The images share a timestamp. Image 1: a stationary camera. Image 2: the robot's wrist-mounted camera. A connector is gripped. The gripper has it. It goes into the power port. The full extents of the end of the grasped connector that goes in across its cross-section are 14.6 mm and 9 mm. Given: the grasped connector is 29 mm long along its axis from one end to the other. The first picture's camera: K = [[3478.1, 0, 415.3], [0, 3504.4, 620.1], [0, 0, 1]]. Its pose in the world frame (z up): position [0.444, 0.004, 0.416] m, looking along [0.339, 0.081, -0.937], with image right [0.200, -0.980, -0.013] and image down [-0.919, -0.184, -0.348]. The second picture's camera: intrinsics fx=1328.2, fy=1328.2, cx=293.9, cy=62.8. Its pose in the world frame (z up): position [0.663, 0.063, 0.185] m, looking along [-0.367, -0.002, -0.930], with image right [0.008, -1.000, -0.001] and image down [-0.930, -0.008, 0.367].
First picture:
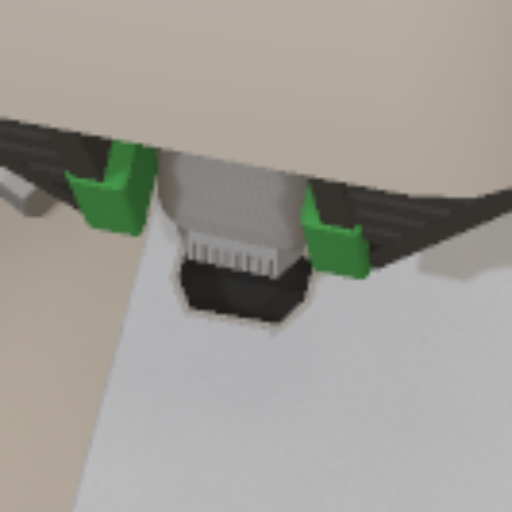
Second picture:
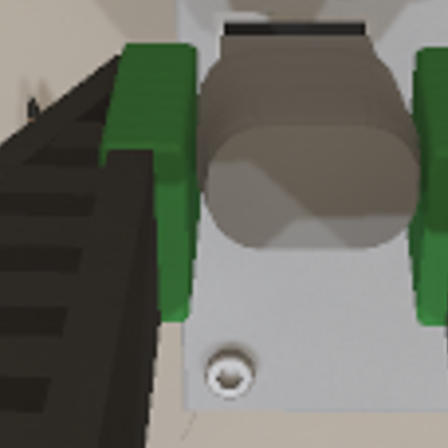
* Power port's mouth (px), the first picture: (243, 282)
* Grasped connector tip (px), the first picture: (241, 235)
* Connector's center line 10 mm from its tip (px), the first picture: (242, 189)
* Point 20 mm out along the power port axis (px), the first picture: (235, 189)
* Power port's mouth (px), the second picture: (294, 63)
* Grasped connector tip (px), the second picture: (294, 78)
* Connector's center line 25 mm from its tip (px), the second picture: (310, 172)
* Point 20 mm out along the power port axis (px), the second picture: (294, 127)
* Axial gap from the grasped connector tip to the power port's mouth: 8.5 mm
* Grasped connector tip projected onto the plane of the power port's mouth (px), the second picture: (294, 54)
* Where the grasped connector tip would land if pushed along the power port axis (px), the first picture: (244, 274)
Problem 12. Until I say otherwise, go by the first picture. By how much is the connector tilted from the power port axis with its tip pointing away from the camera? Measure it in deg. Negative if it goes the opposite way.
+1
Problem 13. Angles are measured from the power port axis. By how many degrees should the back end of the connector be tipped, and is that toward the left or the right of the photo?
3°, toward the left.
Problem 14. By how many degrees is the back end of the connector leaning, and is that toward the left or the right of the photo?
3°, toward the right.
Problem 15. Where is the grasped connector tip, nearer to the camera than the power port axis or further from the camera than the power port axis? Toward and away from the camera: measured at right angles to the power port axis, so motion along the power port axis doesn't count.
Further
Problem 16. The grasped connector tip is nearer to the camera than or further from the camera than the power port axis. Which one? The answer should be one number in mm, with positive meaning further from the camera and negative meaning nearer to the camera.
+1.0
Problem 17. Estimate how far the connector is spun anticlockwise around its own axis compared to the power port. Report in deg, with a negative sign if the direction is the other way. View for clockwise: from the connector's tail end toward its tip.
-1
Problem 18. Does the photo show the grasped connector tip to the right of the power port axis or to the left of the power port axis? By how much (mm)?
Right, 0.3 mm
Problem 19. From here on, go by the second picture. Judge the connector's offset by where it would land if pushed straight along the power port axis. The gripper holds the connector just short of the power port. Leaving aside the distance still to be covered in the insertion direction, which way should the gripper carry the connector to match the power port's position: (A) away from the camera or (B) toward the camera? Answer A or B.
A
